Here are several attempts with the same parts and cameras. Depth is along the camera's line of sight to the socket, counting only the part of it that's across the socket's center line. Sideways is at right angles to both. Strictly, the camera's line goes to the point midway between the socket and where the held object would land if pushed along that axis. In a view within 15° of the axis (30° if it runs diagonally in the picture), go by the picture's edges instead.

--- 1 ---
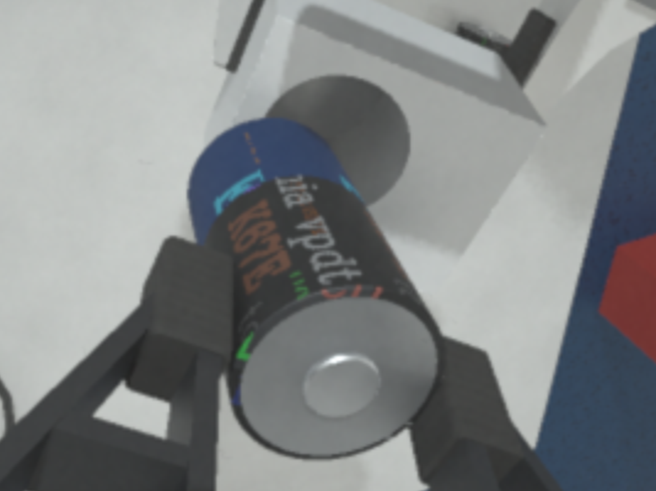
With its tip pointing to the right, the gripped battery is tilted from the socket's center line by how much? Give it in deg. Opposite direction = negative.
-10

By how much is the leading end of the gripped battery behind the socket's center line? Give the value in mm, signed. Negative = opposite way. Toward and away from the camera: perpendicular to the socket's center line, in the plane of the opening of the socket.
2.1
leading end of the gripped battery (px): [264, 190]

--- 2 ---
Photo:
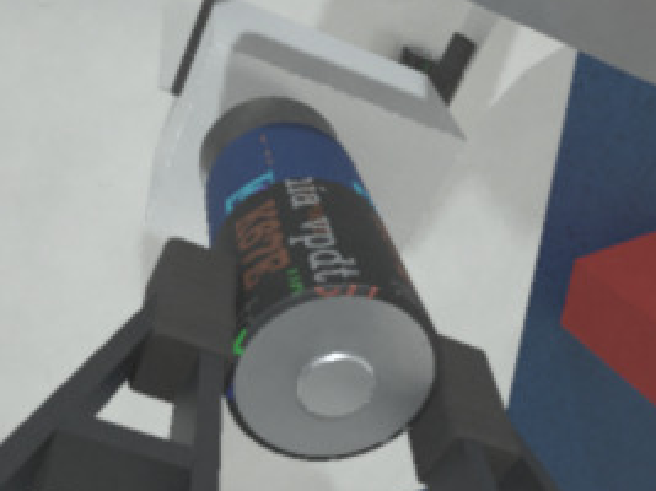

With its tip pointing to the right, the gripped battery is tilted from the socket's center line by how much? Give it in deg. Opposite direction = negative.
-3

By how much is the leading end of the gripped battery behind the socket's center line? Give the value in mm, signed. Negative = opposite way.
-1.9
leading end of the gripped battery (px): [282, 194]

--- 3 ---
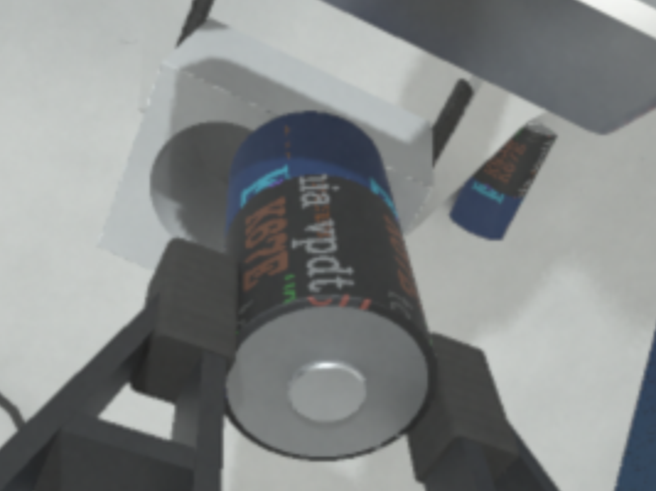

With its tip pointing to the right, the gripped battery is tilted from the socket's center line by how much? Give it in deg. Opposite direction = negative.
-11

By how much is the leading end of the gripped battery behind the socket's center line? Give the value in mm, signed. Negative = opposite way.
-10.6
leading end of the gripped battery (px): [306, 183]

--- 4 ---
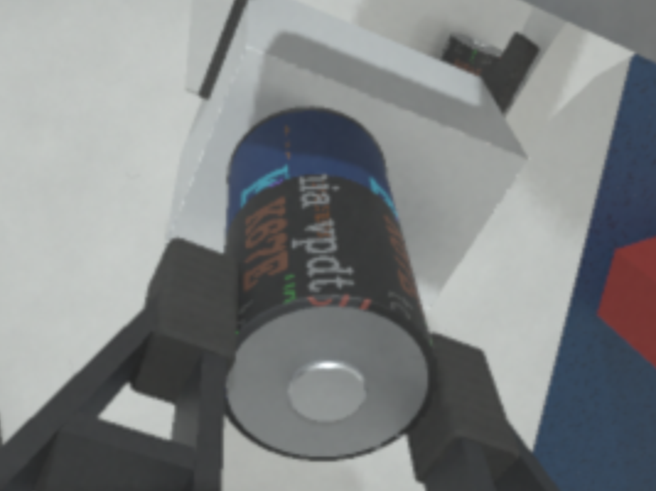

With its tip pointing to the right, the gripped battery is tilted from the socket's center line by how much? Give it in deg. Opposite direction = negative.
0

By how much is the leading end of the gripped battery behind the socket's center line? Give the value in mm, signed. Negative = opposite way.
0.0
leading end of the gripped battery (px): [306, 183]
